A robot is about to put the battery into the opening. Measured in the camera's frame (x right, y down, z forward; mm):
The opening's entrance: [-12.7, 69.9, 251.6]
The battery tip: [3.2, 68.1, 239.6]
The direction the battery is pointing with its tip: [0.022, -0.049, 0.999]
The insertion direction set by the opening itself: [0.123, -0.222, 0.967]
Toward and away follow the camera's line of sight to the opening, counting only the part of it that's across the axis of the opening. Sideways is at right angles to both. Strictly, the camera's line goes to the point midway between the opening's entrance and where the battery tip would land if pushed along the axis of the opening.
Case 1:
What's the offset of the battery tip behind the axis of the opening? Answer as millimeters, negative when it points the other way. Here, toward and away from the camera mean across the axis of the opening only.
-8.6
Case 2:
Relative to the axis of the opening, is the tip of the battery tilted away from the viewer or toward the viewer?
away
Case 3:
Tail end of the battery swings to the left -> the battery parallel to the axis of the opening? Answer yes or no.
yes
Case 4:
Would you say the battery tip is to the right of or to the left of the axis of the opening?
right
